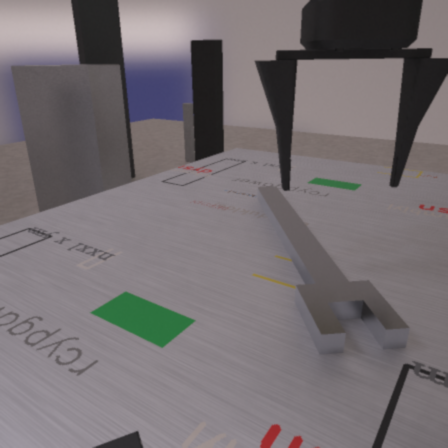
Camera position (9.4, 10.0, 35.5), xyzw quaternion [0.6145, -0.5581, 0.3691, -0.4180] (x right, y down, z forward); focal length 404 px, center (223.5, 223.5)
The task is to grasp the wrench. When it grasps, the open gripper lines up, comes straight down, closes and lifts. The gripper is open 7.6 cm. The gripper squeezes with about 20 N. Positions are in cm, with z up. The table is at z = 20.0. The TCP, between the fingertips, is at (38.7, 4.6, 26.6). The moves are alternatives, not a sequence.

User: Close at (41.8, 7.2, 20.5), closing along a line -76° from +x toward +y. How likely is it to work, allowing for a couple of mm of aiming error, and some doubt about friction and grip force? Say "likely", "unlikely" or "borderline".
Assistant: likely

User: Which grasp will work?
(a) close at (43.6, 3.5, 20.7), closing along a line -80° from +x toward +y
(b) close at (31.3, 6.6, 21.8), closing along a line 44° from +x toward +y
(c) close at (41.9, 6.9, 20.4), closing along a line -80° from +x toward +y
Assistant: (c)

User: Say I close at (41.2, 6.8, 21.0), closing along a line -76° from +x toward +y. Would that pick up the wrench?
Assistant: Yes
